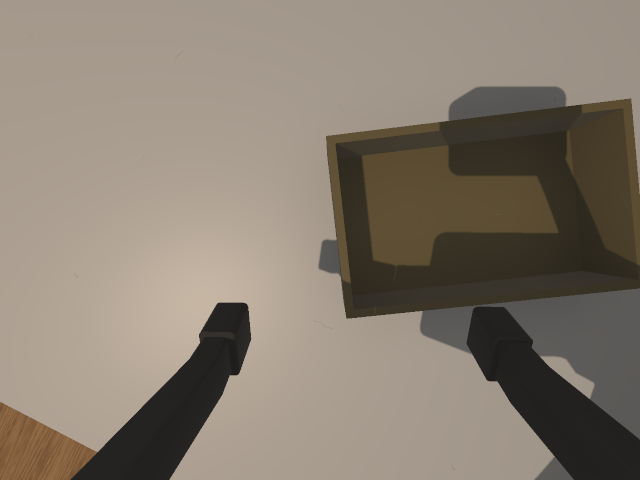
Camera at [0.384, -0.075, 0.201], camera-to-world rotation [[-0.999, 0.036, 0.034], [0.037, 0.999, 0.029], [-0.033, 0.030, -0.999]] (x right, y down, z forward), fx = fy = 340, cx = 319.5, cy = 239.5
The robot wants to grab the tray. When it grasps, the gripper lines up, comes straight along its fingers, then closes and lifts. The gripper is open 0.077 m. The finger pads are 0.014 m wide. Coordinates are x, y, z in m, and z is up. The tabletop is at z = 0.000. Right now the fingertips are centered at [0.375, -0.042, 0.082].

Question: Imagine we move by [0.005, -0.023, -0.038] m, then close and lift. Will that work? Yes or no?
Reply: No

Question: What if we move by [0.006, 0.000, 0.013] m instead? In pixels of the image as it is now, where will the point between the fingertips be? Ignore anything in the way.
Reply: [342, 336]

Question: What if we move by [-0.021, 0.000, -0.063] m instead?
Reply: [387, 290]

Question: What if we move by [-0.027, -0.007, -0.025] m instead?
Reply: [415, 288]

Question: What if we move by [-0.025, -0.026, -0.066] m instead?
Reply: [392, 242]

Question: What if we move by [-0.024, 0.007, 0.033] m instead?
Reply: [466, 383]

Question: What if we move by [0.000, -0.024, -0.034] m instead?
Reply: [349, 251]

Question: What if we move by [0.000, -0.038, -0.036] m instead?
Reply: [349, 219]

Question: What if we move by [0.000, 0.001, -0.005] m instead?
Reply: [357, 322]
